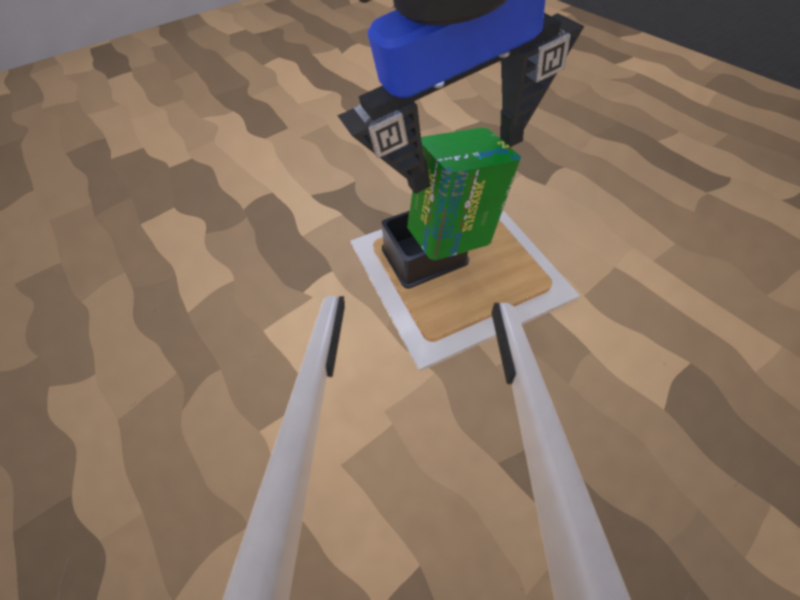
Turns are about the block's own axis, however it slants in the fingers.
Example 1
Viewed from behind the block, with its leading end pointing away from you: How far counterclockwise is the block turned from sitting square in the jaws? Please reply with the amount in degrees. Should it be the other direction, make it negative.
0
